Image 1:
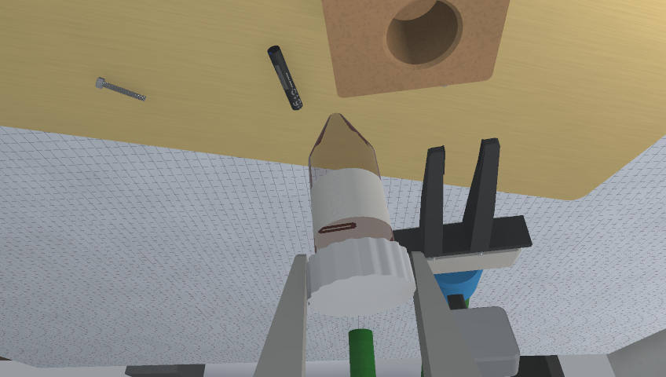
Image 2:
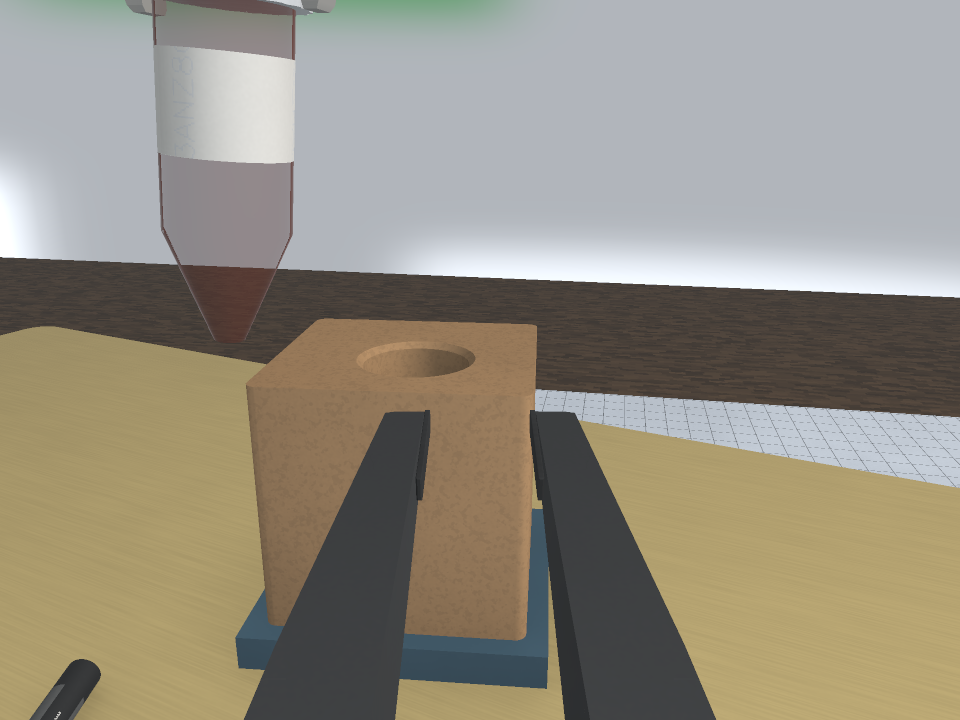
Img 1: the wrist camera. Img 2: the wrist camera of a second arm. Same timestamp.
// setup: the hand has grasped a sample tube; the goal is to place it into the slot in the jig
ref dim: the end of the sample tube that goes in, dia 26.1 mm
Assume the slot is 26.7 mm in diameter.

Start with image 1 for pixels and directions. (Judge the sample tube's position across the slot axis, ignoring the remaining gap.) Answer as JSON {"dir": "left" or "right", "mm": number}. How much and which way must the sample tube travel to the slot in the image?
{"dir": "right", "mm": 37.9}
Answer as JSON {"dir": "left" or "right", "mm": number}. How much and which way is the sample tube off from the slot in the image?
{"dir": "left", "mm": 37.9}
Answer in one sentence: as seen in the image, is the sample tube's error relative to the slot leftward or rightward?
Its error is leftward.
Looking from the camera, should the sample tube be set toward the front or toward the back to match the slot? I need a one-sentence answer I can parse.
It should be set toward the front.
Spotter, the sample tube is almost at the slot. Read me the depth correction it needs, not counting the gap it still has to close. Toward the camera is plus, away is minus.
+23.7 mm
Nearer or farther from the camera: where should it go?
nearer
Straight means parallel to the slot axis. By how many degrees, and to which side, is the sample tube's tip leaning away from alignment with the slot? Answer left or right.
5 degrees, left
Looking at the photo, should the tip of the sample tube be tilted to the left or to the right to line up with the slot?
To the right.
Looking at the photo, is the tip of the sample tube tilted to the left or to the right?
To the left.
